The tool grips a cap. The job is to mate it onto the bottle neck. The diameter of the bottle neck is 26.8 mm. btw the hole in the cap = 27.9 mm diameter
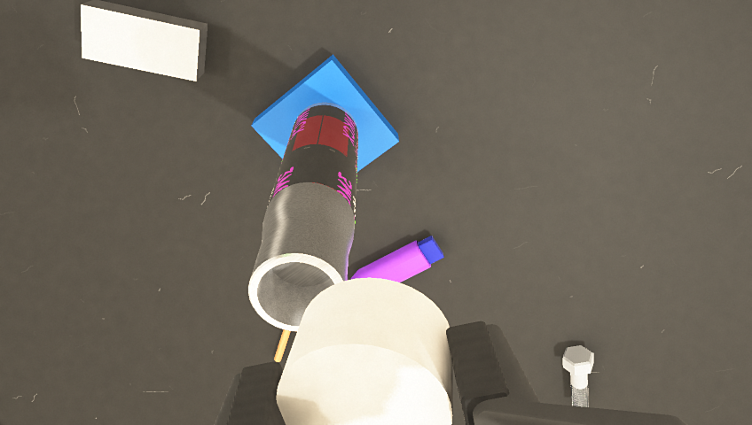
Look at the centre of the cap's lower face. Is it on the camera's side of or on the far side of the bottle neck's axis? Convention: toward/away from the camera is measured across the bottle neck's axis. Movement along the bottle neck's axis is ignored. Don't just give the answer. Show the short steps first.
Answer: Leading end at (375, 339), bottle neck at (297, 295)
Gap along the axis ≈ 32.1 mm
Pushed straight on, it lands at (374, 256)
Its miss has a component of 44.3 px towards the camera
Scale that way ≈ 3.04 px/mm
Offset = 44.3 / 3.04 = 14.6 mm
=> Camera's side
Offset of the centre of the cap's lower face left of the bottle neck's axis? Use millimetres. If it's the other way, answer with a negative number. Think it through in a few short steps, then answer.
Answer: Leading end at (375, 339), bottle neck at (297, 295)
Gap along the axis ≈ 32.1 mm
Pushed straight on, it lands at (374, 256)
Its miss has a component of 73.3 px right
Scale that way ≈ 3.73 px/mm
Offset = 73.3 / 3.73 = 19.7 mm
=> -19.7
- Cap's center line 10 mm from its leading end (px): (369, 373)
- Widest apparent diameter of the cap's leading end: 152 px
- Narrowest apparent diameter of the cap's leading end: 116 px
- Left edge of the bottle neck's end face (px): (250, 291)
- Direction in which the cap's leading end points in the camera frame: [0.12, -0.48, 0.87]
